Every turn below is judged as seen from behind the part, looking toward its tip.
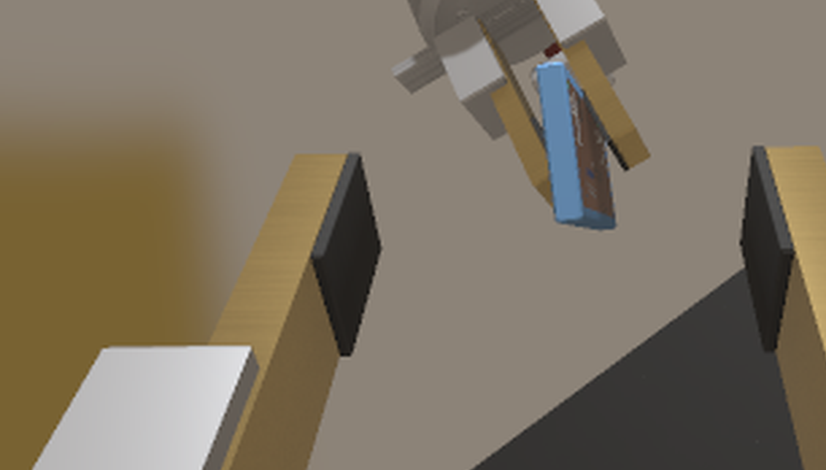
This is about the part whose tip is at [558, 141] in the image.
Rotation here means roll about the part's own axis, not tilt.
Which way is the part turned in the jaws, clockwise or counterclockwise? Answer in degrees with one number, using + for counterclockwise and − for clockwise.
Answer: +22
